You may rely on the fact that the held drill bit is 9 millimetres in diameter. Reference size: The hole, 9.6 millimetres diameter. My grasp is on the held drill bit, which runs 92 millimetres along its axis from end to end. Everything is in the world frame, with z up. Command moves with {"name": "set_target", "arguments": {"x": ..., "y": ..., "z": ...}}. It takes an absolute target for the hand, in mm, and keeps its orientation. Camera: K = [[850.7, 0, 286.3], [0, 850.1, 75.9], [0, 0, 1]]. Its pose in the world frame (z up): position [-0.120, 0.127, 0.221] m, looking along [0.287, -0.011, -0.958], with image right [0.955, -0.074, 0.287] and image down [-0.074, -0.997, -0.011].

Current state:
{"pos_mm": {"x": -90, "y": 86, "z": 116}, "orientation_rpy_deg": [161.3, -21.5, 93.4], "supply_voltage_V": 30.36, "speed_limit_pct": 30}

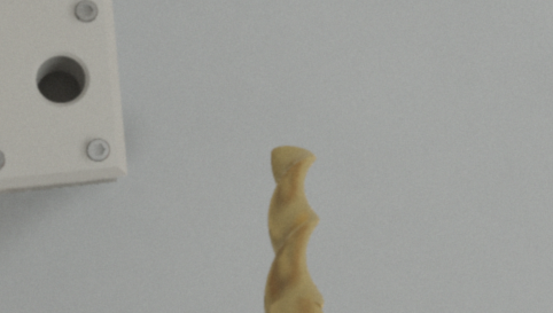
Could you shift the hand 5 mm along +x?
{"name": "set_target", "arguments": {"x": -85, "y": 86, "z": 116}}
